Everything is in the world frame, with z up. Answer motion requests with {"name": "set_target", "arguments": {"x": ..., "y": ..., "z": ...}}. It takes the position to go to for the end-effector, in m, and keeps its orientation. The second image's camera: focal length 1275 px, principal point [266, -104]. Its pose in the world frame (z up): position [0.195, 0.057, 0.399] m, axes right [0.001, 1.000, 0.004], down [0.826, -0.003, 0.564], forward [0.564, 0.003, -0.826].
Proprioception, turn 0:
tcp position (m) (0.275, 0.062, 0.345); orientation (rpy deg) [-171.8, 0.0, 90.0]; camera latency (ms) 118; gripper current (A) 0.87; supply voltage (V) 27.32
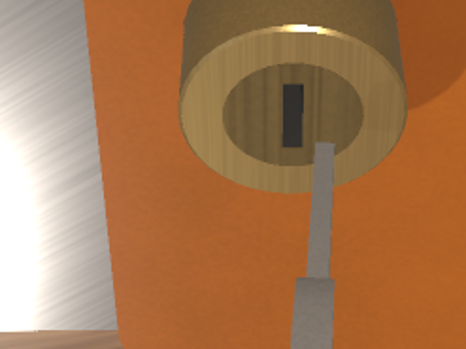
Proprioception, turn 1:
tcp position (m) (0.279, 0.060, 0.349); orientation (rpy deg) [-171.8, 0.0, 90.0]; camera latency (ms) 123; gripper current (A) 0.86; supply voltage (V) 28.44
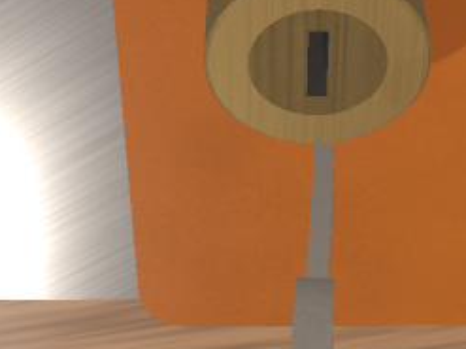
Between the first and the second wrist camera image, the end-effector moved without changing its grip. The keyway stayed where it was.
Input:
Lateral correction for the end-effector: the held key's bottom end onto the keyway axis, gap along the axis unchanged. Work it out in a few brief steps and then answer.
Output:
Now at (0.279, 0.060, 0.349)
Move by (-0.004, 0.000, 0.000)
x: 0.279 - 0.004 = 0.275
y: 0.060 + 0.000 = 0.060
z: 0.349 + 0.000 = 0.349
Answer: {"name": "set_target", "arguments": {"x": 0.275, "y": 0.060, "z": 0.349}}
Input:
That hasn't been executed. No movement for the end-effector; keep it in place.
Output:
{"name": "set_target", "arguments": {"x": 0.279, "y": 0.060, "z": 0.349}}
